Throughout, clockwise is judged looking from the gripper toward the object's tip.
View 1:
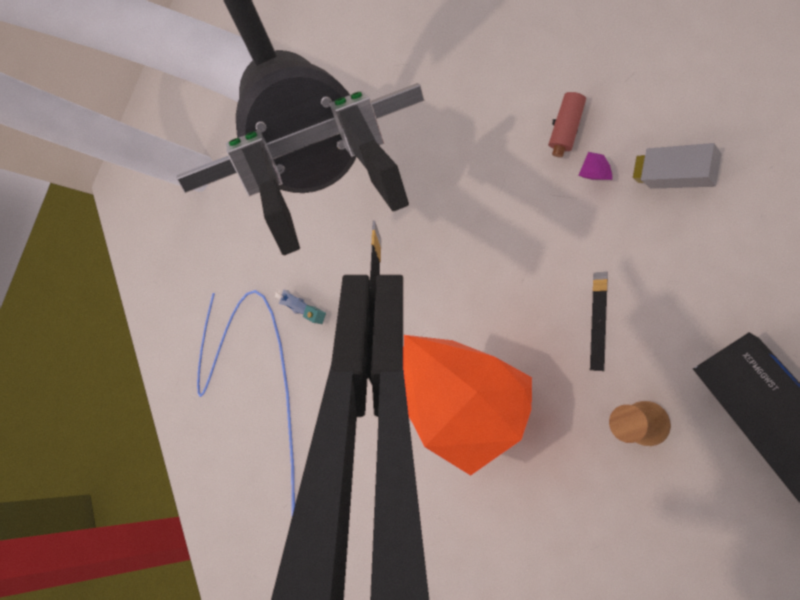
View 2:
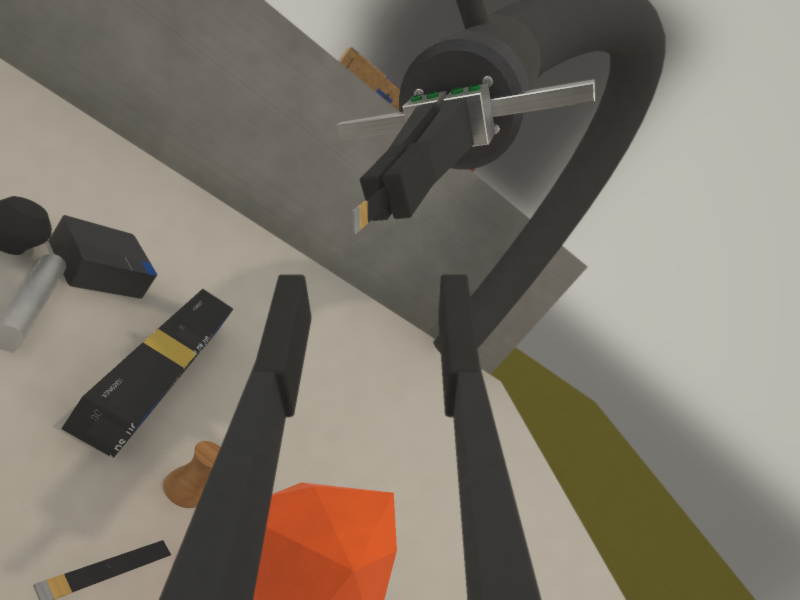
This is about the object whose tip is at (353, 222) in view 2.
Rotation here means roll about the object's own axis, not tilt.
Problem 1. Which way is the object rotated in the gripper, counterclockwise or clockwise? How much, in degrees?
Counterclockwise, 13°
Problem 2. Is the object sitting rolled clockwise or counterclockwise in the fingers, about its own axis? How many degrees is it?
Counterclockwise, 13°
